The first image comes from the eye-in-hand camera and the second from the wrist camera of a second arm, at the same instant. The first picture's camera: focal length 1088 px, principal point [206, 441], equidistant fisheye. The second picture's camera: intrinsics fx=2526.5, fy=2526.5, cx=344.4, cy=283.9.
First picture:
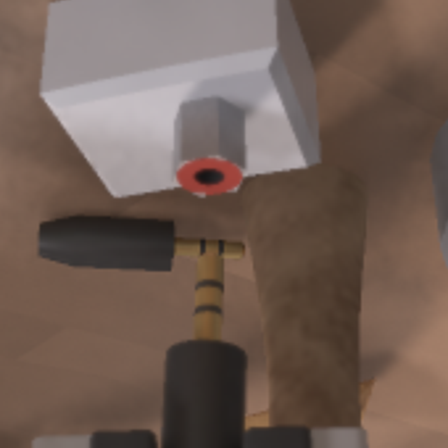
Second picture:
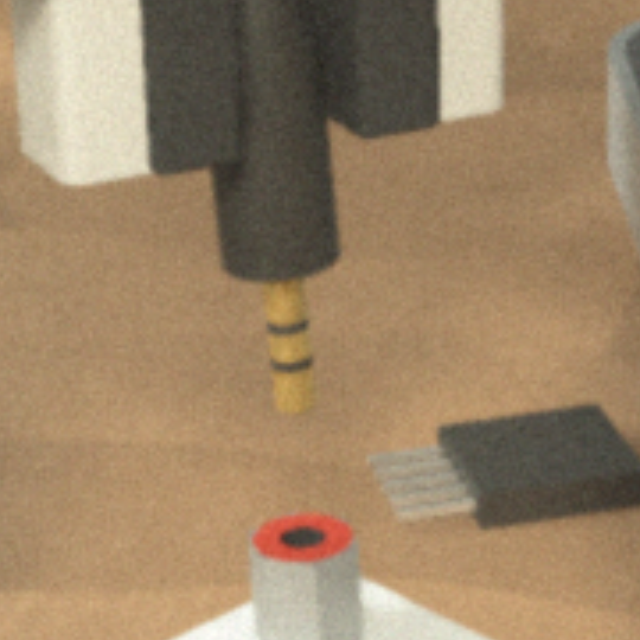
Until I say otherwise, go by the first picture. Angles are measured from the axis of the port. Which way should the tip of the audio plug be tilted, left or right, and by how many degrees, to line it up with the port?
Left, 2 degrees
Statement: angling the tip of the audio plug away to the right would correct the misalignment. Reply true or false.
false
